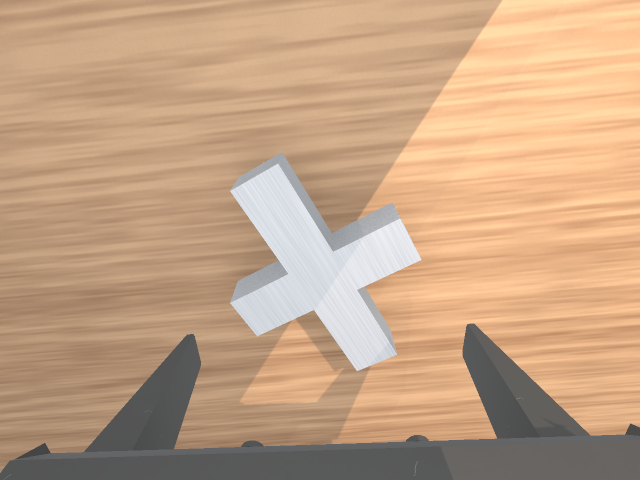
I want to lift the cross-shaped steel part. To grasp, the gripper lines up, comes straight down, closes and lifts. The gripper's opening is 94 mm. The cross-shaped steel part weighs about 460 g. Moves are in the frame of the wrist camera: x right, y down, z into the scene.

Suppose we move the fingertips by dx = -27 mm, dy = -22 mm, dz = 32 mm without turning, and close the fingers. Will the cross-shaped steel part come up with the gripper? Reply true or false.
false

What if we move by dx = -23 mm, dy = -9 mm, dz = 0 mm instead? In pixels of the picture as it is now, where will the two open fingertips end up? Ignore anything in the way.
(131, 323) and (397, 312)
